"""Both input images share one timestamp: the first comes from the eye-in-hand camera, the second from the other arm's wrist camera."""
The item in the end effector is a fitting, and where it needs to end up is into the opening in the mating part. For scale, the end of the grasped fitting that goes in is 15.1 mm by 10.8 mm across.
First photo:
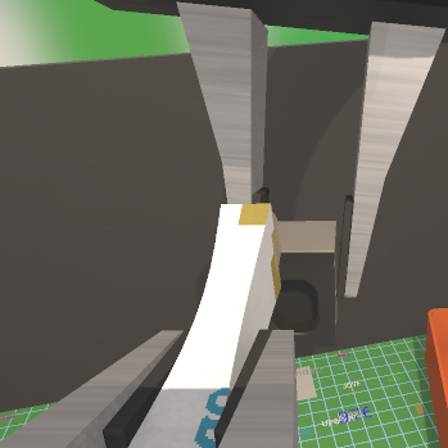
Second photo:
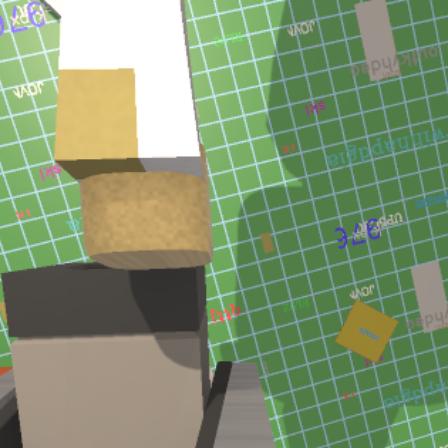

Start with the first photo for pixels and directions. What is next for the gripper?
Tilt the fitting's back end 4 degrees to the left and 8 degrees toward the viewer, pivoting on its leading end. Shift the fitting 14 mm to the right and 18 mm away from the viewer. Then guide it straight in.

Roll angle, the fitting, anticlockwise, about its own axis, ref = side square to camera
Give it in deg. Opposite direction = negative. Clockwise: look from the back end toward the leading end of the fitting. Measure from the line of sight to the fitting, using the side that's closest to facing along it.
19
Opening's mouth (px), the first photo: (294, 308)
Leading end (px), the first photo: (256, 234)
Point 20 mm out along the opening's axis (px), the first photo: (285, 355)
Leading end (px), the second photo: (155, 260)
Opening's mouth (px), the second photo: (122, 265)
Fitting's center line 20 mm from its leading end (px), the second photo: (140, 44)
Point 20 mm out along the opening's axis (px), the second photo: (110, 106)
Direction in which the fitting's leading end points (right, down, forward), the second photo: [0.06, 1.00, 0.05]
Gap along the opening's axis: 1 mm
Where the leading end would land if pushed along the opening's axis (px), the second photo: (156, 274)
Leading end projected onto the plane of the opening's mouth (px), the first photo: (257, 232)

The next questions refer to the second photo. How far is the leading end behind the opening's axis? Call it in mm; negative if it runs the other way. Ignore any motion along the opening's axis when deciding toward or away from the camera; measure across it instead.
-22
